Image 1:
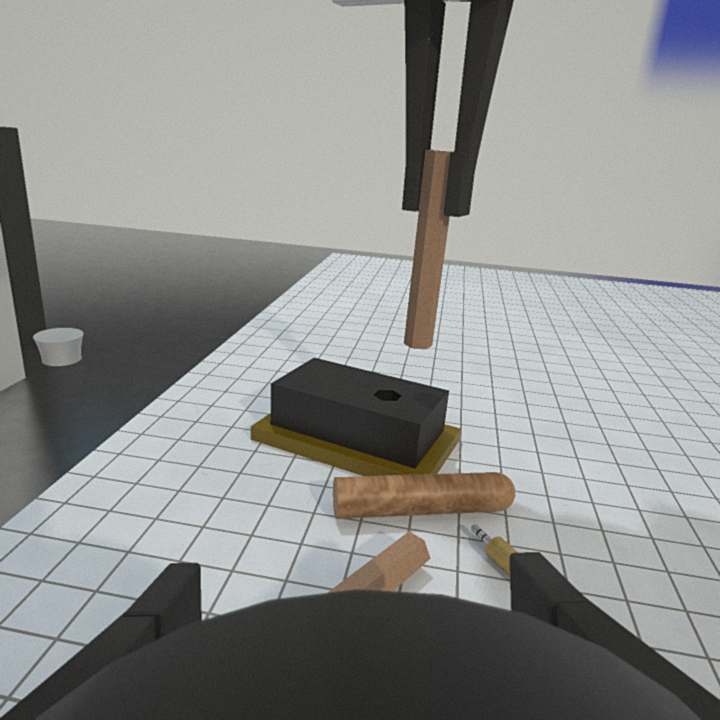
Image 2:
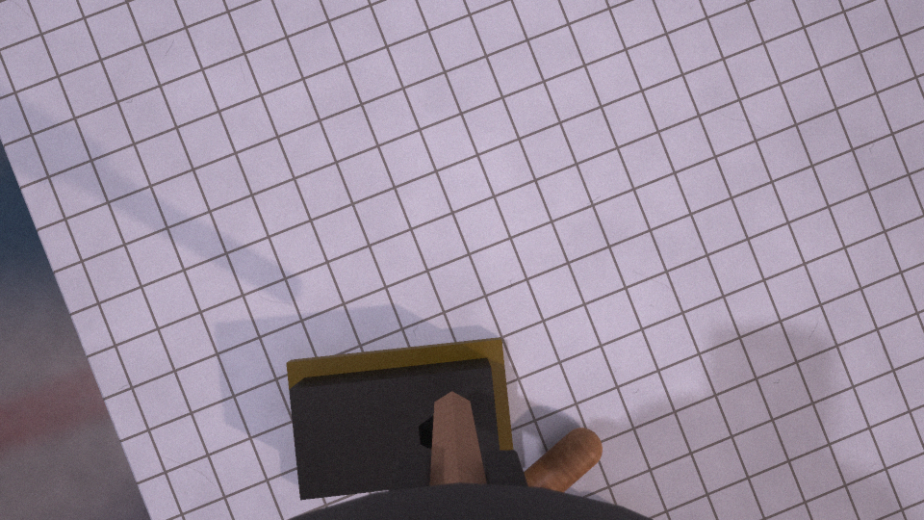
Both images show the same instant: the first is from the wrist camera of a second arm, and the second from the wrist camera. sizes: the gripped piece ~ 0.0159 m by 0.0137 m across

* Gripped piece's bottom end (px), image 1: (417, 344)
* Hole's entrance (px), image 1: (387, 395)
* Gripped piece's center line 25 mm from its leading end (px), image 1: (423, 300)
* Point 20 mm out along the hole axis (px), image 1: (390, 361)
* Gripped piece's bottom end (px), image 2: (452, 411)
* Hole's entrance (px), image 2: (435, 433)
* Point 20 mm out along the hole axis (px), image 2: (434, 448)
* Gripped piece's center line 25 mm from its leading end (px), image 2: (453, 431)
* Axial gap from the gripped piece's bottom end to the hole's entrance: 27 mm
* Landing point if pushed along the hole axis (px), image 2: (452, 395)
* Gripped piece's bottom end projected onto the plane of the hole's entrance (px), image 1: (413, 389)
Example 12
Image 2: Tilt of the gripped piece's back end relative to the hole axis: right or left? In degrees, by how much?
Right, 1°
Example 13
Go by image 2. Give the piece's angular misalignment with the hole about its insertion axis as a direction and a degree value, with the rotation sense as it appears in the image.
clockwise 5 deg
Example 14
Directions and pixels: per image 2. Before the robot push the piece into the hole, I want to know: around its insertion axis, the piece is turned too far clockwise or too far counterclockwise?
Too far clockwise
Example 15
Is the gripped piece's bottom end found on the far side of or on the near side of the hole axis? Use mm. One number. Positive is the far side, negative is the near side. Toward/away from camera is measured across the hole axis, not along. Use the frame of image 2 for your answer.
-17
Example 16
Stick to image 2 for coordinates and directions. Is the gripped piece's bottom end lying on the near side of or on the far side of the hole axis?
Near side
